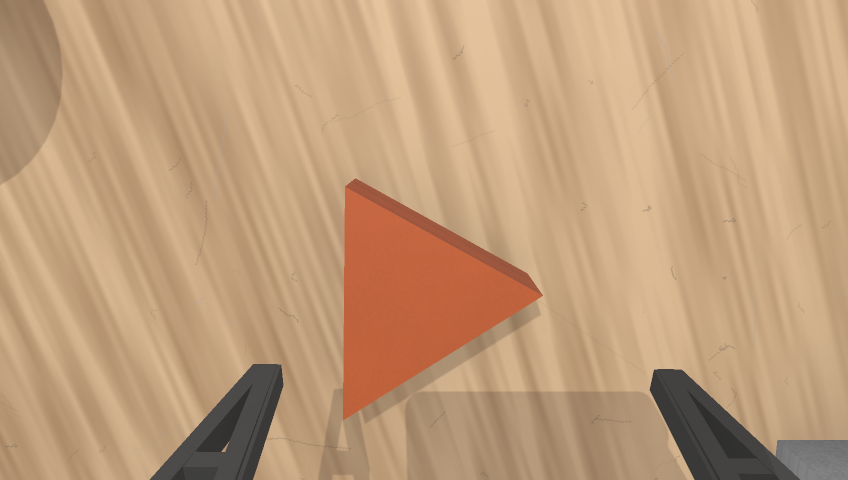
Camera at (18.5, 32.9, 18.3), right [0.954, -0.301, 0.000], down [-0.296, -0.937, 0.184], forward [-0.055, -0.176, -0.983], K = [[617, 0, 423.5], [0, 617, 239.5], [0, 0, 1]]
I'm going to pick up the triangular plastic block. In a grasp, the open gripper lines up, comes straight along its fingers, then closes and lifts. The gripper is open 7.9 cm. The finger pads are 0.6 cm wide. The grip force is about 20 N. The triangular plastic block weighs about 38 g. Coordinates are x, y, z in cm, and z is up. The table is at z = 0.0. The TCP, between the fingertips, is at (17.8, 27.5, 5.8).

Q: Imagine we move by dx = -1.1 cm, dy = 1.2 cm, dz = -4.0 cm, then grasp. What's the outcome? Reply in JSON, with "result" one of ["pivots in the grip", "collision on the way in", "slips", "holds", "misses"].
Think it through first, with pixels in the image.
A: Open fingertips: (261, 287) and (547, 291)
Their height above the table: 1.8 cm
Way in: clear.
The fingers overlap it by 0.8 cm from their tips.
Width at the pads: 5.2 cm
Once gripped, the pads press on it head-on.
Weight: about 38 g
Center of mass: (411, 291)
The pads can hold that.
Answer: {"result": "holds"}
